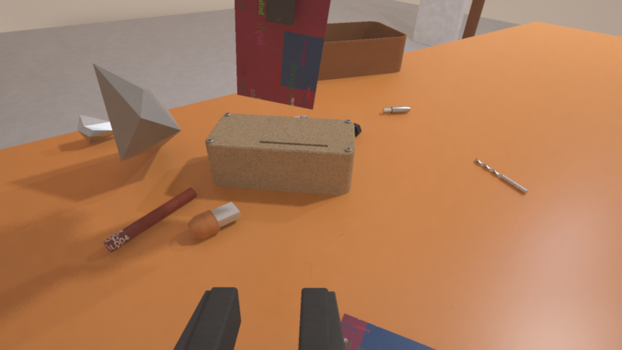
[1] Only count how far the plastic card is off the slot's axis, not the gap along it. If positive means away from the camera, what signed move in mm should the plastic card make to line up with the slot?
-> +13.7 mm

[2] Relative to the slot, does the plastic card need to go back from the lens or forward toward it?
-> Back from the lens, 13.7 mm.

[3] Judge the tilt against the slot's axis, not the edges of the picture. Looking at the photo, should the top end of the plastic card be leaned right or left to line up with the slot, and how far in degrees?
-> Left, 6°

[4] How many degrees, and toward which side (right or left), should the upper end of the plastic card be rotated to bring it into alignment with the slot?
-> 6° to the left

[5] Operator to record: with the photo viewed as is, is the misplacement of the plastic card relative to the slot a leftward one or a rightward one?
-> Leftward

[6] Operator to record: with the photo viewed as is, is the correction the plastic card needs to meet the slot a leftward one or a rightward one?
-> Rightward

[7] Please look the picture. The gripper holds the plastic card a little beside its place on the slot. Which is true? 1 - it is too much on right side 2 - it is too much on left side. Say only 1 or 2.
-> 2

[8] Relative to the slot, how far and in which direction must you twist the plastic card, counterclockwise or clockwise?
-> Twist it 3° counterclockwise.

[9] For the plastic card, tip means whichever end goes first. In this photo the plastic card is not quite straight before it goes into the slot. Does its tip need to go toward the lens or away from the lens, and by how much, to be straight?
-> Toward the lens, 9°

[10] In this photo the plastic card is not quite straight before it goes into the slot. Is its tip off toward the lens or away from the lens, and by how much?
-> Away from the lens, 9°

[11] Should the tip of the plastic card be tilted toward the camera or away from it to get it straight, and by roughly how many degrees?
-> Toward the camera, 9°
